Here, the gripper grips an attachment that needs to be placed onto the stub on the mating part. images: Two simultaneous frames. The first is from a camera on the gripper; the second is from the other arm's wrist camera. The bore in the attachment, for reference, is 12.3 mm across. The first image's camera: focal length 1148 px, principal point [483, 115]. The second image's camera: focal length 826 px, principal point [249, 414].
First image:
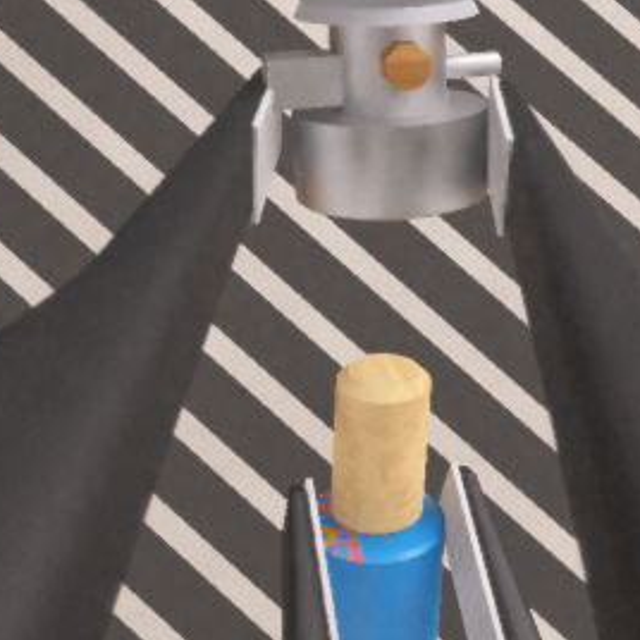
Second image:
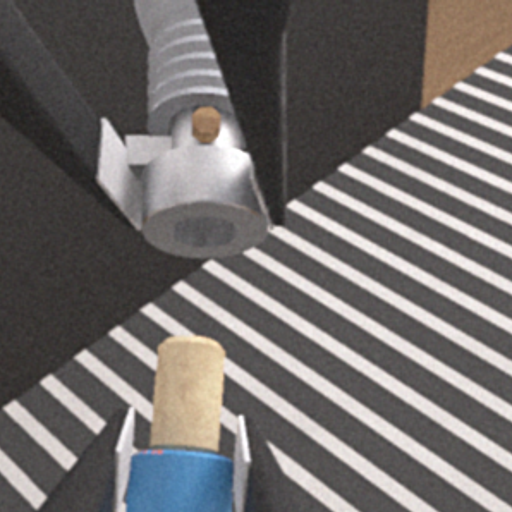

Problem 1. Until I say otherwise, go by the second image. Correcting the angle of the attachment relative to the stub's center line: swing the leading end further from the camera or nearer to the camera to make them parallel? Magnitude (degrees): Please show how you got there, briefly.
Leading end at [204, 232]
30 mm back along its center line: [204, 85]
If it were straight, that would be at [216, 80]
The difference has a component of 5.6 px further from the camera
At about 3.04 px/mm, that's 5.6 / 3.04 = 1.8 mm
Its rear end leans asin(1.8 / 30) = 3° that way, so its leading end points nearer to the camera
=> 3 degrees further
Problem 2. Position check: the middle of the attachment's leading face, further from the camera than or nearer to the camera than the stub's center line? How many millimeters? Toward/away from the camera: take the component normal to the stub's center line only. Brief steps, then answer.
The second image: leading end at [204, 232], stub at [192, 342]
The first image: leading end at [393, 192], stub at [384, 370]
Let g be the gap along the axis, d the offset away from the second image's camera, and s the offset to the right in the second image
s ≈ 0.7 mm
In the second image it looks 19.9 mm out along the axis: 0.97 g - 0.26 d = 19.9
In the first image it looks 20.5 mm out along the axis: 0.89 g + 0.44 d + 0.12 s = 20.5
Solving: g = 21.4 mm, d = 3.2 mm
=> 3.2 mm further
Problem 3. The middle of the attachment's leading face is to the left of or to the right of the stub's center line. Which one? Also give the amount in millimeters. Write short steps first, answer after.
Leading end at [204, 232], stub at [192, 342]
Gap along the axis ≈ 21.4 mm
Pushed straight on, it lands at [195, 347]
Its miss has a component of 3.8 px to the right
Scale that way ≈ 5.79 px/mm
Offset = 3.8 / 5.79 = 0.7 mm
=> 0.7 mm right
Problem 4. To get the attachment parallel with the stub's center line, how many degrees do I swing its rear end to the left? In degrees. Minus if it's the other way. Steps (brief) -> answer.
Leading end at [204, 232]
30 mm back along its center line: [204, 85]
If it were straight, that would be at [216, 80]
The difference has a component of 12.3 px to the left
At about 5.36 px/mm, that's 12.3 / 5.36 = 2.3 mm
Its rear end leans asin(2.3 / 30) = 4° that way, so its leading end points to the right
=> -4
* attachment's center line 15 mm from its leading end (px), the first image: [388, 67]
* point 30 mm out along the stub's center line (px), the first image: [398, 129]
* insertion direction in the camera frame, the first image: [-0.07, 0.97, 0.25]
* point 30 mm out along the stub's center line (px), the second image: [205, 179]
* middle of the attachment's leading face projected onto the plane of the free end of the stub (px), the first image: [383, 358]
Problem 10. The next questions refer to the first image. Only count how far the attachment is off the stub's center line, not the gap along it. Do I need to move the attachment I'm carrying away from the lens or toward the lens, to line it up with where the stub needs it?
I need to move it toward the lens.
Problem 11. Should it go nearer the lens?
Yes
